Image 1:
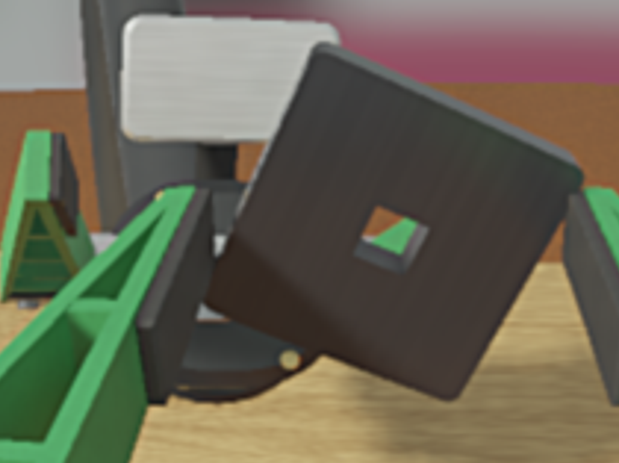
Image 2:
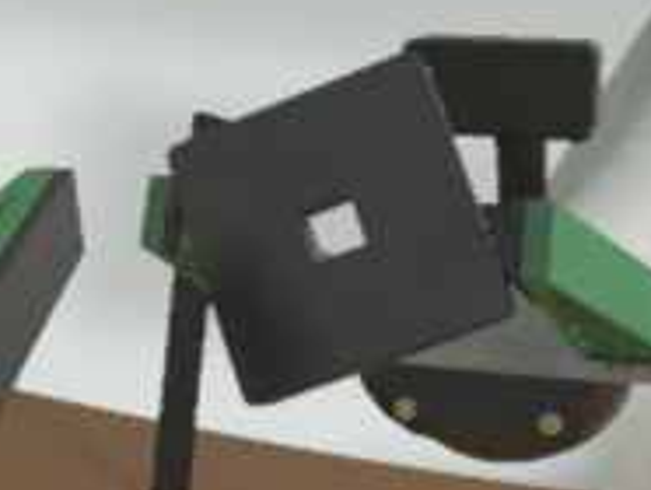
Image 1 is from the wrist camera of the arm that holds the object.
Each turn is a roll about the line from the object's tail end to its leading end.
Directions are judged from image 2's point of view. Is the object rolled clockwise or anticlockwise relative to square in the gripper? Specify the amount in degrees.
anticlockwise, 26°
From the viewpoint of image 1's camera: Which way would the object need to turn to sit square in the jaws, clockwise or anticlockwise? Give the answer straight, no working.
anticlockwise
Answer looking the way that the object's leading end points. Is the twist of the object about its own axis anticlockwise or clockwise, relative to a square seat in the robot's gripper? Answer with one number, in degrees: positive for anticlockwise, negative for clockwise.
-26
